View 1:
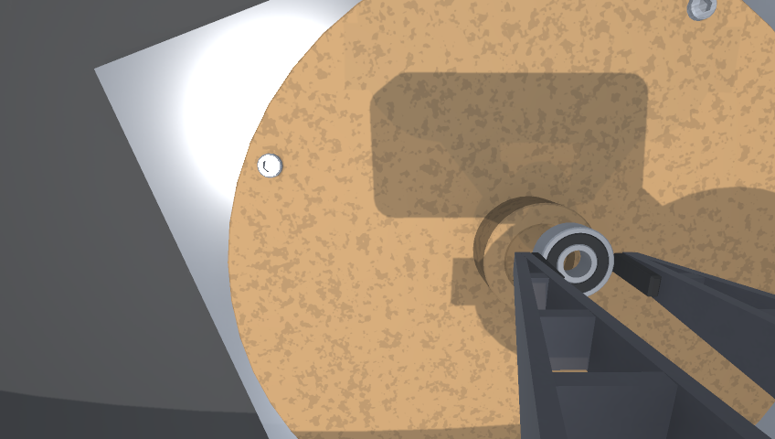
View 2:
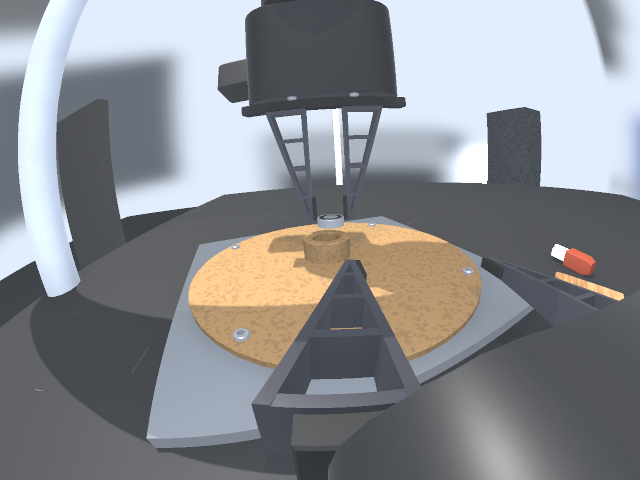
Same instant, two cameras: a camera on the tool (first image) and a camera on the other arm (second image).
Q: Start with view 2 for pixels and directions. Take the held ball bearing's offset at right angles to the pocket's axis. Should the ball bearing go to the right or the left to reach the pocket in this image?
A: The left
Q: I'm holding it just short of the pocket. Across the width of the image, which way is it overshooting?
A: To the right.
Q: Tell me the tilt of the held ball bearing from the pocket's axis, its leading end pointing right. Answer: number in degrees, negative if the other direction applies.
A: 0
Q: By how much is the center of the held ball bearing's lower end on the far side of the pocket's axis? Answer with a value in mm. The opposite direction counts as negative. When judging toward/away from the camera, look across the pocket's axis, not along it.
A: 3
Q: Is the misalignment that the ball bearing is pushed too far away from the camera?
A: Yes
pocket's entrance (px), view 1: (541, 260)
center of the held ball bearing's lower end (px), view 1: (567, 257)
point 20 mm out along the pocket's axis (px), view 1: (576, 286)
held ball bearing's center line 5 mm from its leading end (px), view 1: (576, 263)
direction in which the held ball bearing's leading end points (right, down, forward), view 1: [-0.02, -0.19, 0.98]
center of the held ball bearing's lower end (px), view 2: (330, 224)
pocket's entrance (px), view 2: (326, 236)
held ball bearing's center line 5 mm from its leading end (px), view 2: (330, 217)
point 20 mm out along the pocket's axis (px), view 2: (324, 206)
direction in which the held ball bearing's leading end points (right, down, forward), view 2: [0.06, 0.95, 0.32]
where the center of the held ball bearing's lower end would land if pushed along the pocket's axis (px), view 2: (331, 234)
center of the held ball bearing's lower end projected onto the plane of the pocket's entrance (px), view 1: (555, 250)
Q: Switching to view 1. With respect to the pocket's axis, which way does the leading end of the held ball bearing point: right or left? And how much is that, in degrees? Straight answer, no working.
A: 0°
